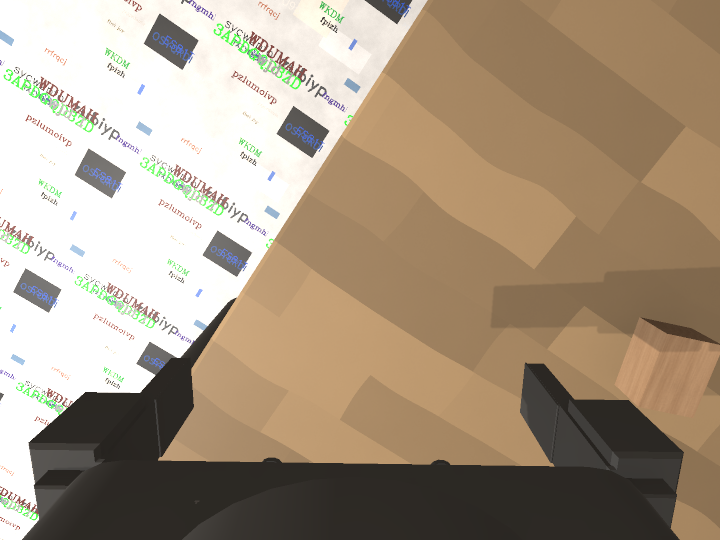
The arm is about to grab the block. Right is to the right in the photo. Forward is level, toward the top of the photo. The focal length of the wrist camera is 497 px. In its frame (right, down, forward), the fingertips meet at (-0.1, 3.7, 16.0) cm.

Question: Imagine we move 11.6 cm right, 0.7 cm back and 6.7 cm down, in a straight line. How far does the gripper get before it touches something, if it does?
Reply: About 9.4 cm
